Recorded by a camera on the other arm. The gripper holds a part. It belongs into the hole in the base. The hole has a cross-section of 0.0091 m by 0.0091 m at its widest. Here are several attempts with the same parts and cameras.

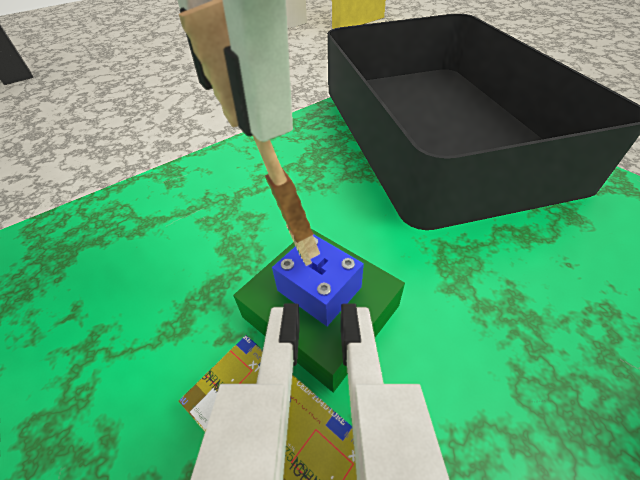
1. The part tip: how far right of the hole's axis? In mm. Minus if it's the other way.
-4.4
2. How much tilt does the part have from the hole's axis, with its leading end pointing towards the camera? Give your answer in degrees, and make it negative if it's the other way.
+7
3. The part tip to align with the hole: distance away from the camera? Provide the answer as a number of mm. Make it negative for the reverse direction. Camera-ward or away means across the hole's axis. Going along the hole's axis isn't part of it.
+0.6
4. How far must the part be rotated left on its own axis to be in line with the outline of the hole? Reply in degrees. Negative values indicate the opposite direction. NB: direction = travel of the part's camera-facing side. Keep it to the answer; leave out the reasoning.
-26
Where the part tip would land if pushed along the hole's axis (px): (312, 266)

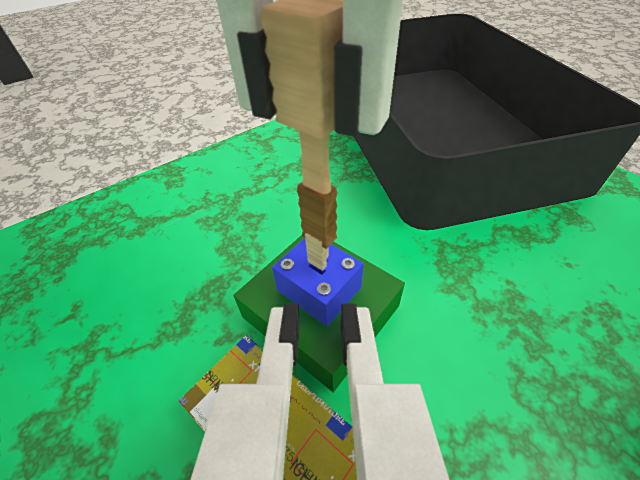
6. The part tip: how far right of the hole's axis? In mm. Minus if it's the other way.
+0.2
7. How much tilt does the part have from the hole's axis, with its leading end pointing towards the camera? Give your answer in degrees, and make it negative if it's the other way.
0
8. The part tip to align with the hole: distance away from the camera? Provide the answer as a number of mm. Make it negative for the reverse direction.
+2.2
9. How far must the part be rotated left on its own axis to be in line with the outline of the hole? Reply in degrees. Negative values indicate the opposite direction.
+2
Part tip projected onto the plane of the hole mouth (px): (321, 268)

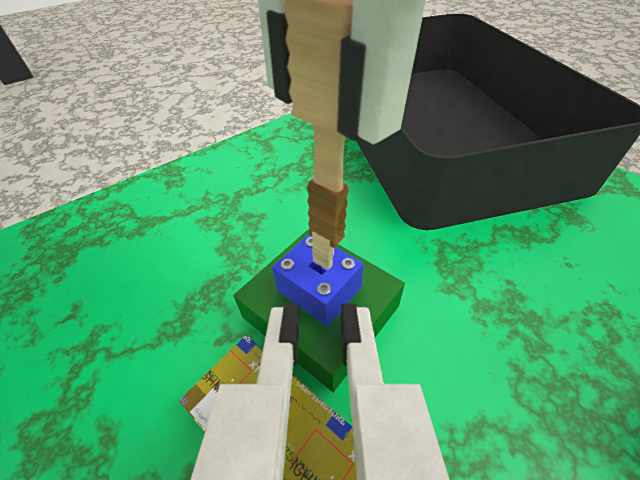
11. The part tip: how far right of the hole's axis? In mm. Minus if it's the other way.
+2.7
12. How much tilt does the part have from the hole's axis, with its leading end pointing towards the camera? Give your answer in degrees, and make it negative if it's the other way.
-1
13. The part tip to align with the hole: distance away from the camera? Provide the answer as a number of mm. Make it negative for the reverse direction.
+4.3
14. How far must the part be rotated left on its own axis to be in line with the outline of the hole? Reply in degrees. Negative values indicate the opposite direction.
+3
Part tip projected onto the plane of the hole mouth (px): (326, 271)

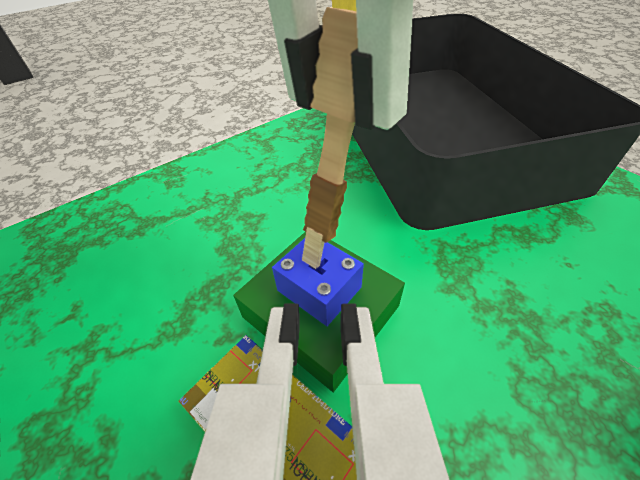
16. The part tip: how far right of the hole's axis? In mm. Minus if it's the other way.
-3.1
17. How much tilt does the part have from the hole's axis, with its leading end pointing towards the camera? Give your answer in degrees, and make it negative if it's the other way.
+11
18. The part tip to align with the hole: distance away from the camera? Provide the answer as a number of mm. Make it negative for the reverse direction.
-1.8
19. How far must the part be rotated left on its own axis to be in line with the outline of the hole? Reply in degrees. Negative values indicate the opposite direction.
+2
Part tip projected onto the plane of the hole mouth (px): (314, 262)
